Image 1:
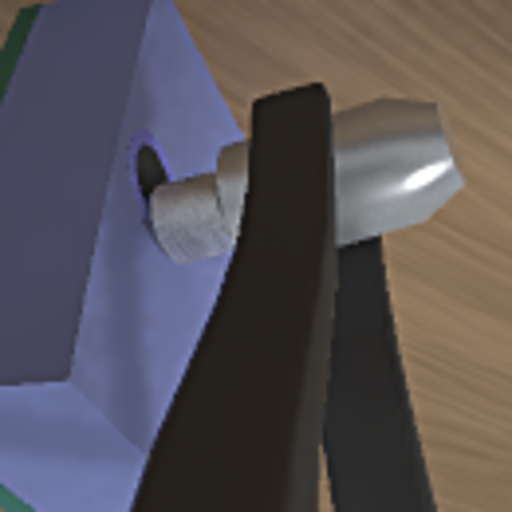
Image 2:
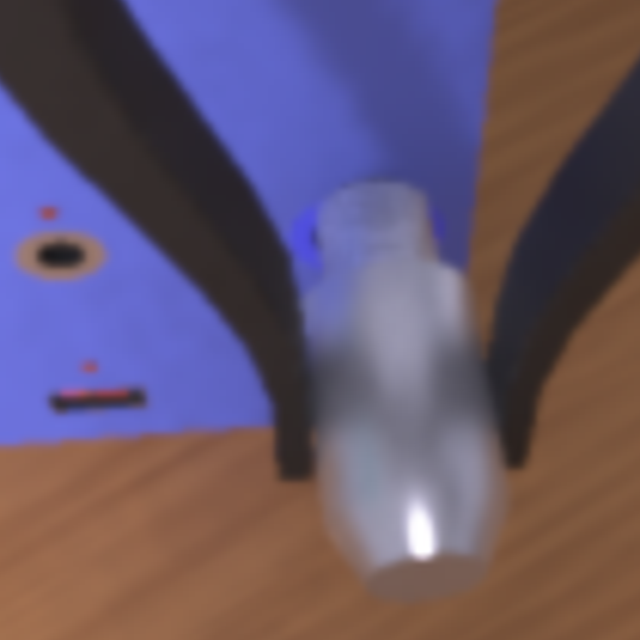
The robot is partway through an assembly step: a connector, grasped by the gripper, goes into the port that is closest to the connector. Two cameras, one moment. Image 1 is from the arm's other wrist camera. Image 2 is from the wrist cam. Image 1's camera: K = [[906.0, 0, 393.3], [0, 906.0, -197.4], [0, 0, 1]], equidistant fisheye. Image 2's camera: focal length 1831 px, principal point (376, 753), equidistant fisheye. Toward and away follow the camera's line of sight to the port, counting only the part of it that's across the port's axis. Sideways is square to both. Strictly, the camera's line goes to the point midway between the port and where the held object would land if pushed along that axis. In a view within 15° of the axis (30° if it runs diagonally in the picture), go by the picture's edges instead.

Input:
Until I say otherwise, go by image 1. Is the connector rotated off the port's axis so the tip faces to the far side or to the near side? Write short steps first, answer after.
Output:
If it were straight, the connector would be seen about 67° from end-on
It's seen about 65° from end-on
Its tail end leans 67 - 65 = 2° to the near side, so its tip points to the far side
Final answer: Far side
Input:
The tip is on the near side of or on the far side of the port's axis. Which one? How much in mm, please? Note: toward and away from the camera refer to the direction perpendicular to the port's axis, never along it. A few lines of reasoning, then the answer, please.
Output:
Image 1: tip at (160, 226), port at (154, 182)
Image 2: tip at (370, 200), port at (367, 234)
Let g be the gap along the axis, d the offset away from image 1's camera, and s the offset downward in image 1
s ≈ 6.9 mm
In image 1 it looks -0.8 mm out along the axis: 0.93 g + 0.38 d - 0.01 s = -0.8
In image 2 it looks 0.6 mm across the axis (right is positive): -0.72 d - 0.7 s = 0.6
Solving: g = 2.3 mm, d = -7.5 mm
Final answer: Near side, 7.5 mm
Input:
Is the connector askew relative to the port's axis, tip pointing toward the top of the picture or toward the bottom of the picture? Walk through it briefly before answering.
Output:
Tip at (160, 226)
30 mm back along its center line: (348, 175)
If it were straight, that would be at (352, 182)
The difference has a component of 7.9 px toward the top of the picture
At about 6.94 px/mm, that's 7.9 / 6.94 = 1.1 mm
Its tail end leans asin(1.1 / 30) = 2° that way, so its tip points toward the bottom of the picture
Final answer: Down
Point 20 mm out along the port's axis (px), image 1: (272, 155)
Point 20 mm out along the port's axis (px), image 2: (380, 385)
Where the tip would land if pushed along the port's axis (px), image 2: (368, 183)
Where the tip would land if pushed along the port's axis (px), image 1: (146, 229)
